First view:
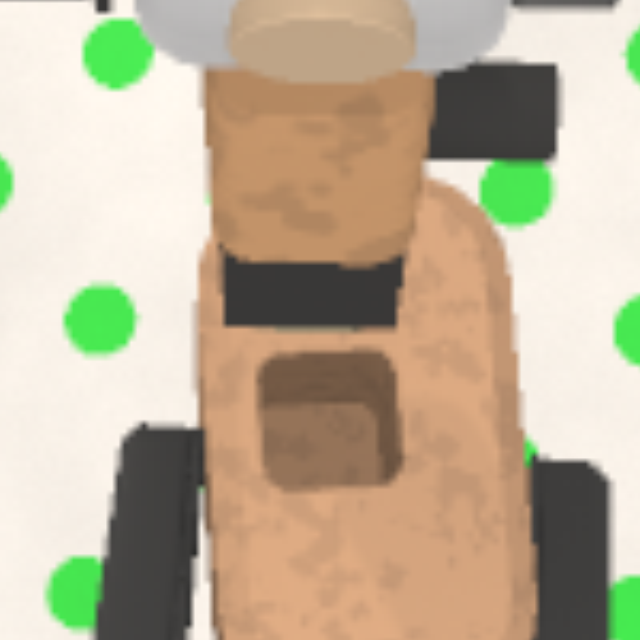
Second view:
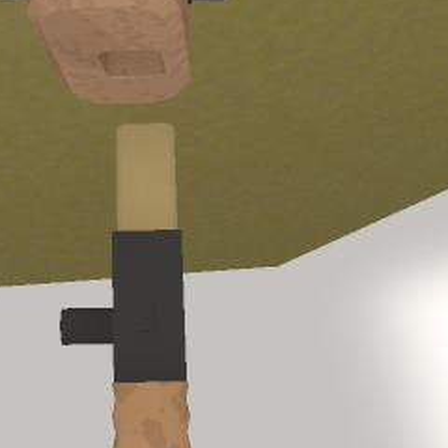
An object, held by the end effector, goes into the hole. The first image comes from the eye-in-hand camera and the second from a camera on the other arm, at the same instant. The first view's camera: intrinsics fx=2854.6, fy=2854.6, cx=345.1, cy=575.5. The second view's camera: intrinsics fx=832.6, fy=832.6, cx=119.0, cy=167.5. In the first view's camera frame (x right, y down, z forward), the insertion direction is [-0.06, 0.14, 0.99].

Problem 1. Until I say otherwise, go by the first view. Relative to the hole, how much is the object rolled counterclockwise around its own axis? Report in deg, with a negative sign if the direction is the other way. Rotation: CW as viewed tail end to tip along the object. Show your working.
Across its tip, its midline runs from (243, 265) to (375, 267)
Matched to the hole, that would run from (243, 270) to (375, 262)
So it's rolled about 5° clockwise
Final answer: -5
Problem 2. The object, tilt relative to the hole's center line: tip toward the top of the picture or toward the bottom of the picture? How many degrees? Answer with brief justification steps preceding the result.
Tip at (309, 266)
30 mm back along its center line: (314, 127)
If it were straight, that would be at (333, 144)
The difference has a component of 17.0 px toward the top of the picture
At about 15.62 px/mm, that's 17.0 / 15.62 = 1.1 mm
Its tail end leans asin(1.1 / 30) = 2° that way, so its tip points toward the bottom of the picture
Final answer: 2° down
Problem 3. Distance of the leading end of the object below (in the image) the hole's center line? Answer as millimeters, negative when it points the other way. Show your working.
Tip at (309, 266), hole at (329, 419)
Gap along the axis ≈ 8.7 mm
Pushed straight in, it lands at (303, 295)
Its miss has a component of 123.5 px toward the top of the picture
Scale that way ≈ 13.03 px/mm
Offset = 123.5 / 13.03 = 9.5 mm
Final answer: -9.5
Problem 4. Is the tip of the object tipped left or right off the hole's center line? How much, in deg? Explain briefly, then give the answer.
Tip at (309, 266)
30 mm back along its center line: (314, 127)
If it were straight, that would be at (333, 144)
The difference has a component of 19.1 px left
At about 16.12 px/mm, that's 19.1 / 16.12 = 1.2 mm
Its tail end leans asin(1.2 / 30) = 2° that way, so its tip points right
Final answer: 2° right
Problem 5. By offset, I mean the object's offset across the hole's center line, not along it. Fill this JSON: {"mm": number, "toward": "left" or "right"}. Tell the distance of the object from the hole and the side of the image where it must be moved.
{"mm": 2.0, "toward": "right"}
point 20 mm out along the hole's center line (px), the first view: (346, 361)
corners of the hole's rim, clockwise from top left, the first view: (255, 355), (393, 347), (404, 483), (265, 491)
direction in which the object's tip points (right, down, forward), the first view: [-0.02, 0.18, 0.98]
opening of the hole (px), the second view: (132, 64)
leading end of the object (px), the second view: (145, 132)
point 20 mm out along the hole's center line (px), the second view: (129, 177)
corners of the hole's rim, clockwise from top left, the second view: (97, 52), (160, 50), (165, 76), (106, 78)
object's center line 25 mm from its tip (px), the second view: (148, 273)
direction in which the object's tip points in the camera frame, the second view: [-0.01, -0.96, 0.27]
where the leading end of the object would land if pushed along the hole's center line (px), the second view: (146, 86)
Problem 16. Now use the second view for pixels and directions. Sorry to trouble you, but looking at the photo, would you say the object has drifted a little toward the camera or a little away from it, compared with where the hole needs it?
away
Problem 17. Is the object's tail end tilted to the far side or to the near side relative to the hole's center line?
far side
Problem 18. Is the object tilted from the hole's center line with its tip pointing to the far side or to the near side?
near side
